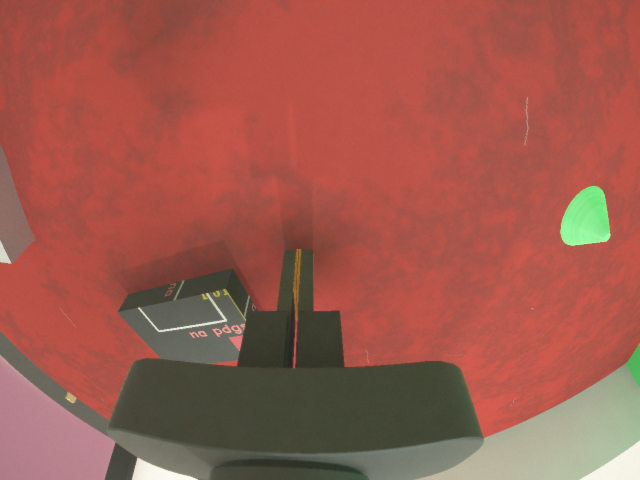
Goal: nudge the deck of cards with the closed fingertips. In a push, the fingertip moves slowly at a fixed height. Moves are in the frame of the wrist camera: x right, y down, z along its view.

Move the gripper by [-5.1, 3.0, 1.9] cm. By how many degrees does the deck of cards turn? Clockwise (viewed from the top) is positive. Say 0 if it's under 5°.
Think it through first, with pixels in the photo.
The push goes from [299, 263] to [224, 305].
In the photo, it goes mostly left.
The center of mass is at [194, 325]. Projected to the push's height, it's at [196, 320].
The push's line passes through the center of mass.
Pushing left, through the center of mass, slides it with almost no turn.
Answer: 0
